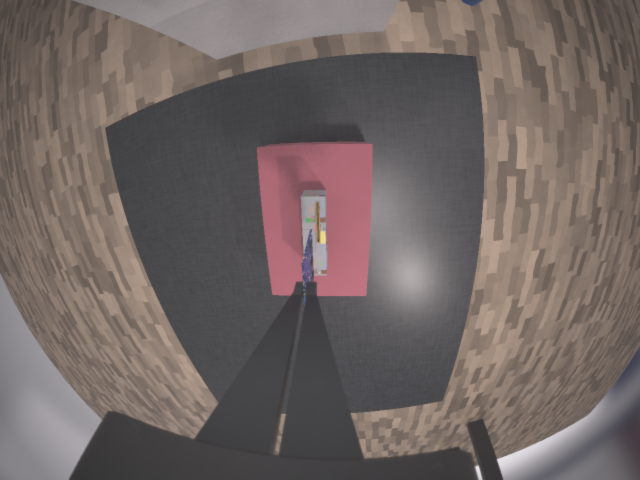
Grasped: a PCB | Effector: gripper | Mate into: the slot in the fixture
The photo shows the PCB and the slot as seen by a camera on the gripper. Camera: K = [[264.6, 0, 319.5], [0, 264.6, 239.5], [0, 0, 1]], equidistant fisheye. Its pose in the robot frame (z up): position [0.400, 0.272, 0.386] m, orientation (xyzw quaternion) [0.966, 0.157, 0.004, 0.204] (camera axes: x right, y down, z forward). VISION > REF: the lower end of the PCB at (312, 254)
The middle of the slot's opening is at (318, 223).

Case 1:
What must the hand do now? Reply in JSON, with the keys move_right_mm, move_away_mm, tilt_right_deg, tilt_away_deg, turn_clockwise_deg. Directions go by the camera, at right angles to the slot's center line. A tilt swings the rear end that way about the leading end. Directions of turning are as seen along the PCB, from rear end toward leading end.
{"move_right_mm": 0.0, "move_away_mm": 0.1, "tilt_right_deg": 0, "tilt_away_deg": 0, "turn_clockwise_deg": 0}
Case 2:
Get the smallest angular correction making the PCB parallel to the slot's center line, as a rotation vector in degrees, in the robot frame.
[0, 0, 0]
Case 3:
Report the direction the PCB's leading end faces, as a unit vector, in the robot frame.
[0.00, 0.00, -1.00]
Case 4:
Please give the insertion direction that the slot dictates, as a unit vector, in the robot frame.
[0.00, 0.00, -1.00]
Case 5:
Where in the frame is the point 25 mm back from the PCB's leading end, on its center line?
(309, 268)
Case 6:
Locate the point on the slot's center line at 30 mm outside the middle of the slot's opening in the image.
(316, 232)
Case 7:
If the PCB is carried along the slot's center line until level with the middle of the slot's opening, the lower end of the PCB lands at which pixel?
(318, 223)
